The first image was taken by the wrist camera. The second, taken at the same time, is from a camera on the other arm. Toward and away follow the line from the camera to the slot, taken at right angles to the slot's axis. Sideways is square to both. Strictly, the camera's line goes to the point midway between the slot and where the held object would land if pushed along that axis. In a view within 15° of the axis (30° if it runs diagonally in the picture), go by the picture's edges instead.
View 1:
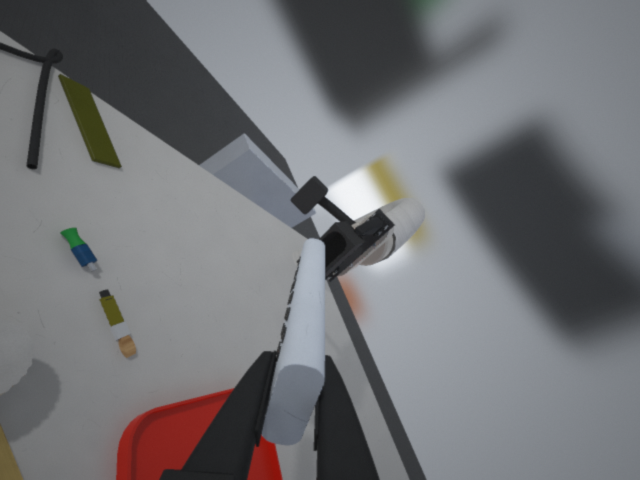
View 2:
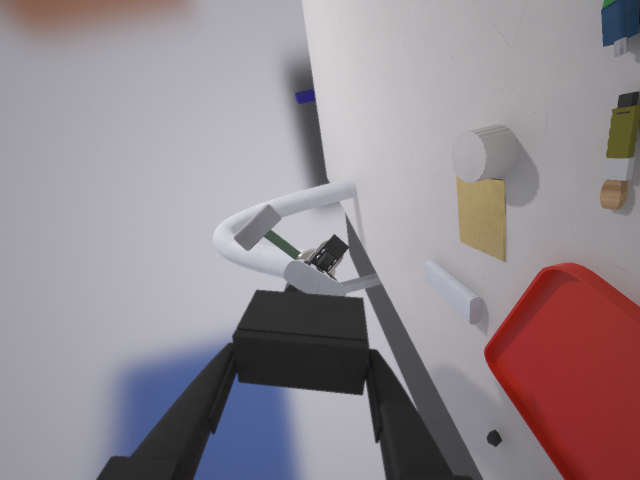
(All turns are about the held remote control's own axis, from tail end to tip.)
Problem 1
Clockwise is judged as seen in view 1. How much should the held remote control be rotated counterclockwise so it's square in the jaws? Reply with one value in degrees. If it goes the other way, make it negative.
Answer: 12.5
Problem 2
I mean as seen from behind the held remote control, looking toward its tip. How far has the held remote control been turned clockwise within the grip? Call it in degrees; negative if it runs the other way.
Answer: 12.5
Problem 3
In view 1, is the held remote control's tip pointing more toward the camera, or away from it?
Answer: Away
